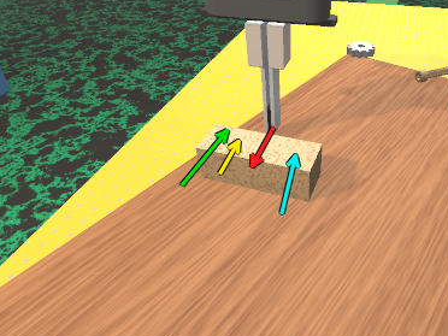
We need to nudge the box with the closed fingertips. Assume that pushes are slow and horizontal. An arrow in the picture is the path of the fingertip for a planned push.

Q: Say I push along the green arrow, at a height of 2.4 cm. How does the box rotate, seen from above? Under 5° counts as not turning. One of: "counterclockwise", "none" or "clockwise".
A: clockwise
